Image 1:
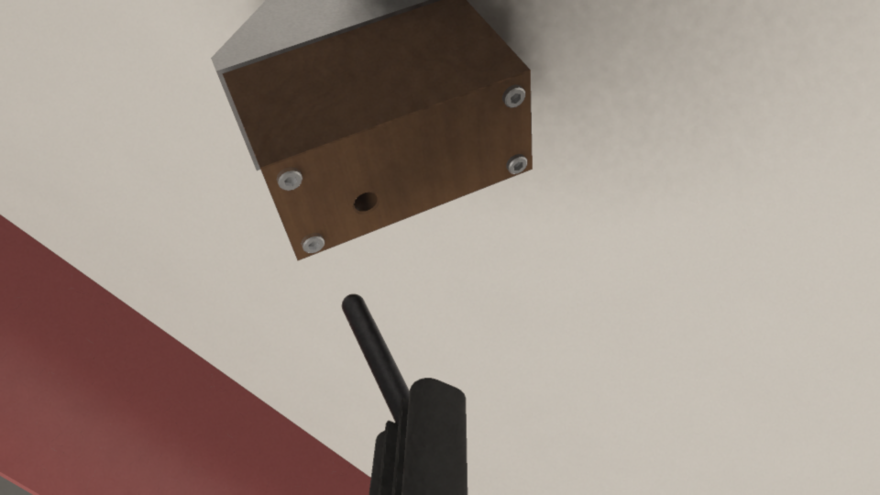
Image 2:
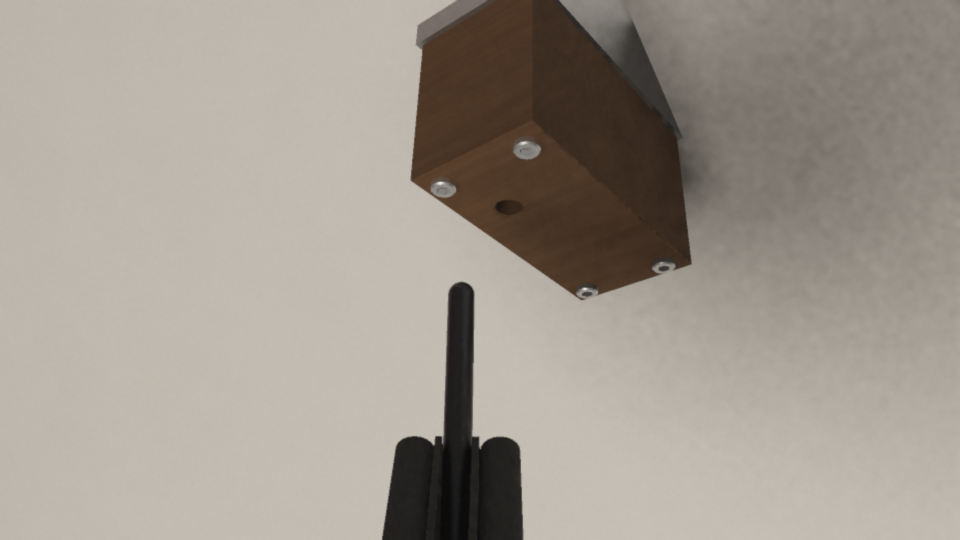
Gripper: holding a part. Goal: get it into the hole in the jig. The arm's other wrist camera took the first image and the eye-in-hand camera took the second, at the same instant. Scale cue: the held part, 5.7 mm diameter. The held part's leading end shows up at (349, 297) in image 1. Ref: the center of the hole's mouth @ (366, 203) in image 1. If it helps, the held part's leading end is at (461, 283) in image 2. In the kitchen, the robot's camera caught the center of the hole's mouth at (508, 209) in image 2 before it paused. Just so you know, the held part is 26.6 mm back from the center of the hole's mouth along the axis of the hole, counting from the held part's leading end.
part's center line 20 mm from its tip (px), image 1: (379, 359)
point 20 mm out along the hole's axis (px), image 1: (393, 253)
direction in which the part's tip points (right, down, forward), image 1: [-0.42, -0.65, 0.63]
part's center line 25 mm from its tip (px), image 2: (458, 393)
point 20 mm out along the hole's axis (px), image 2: (507, 281)
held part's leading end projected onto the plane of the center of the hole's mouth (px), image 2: (466, 182)
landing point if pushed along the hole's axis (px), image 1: (317, 226)
